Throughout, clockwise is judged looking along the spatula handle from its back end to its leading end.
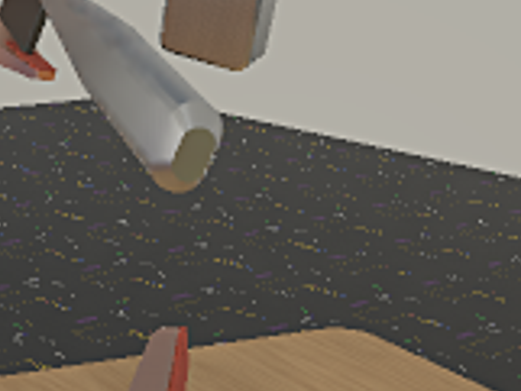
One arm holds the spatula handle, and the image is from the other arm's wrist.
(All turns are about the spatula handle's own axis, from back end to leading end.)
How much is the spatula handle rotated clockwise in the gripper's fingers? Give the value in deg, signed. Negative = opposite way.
-13
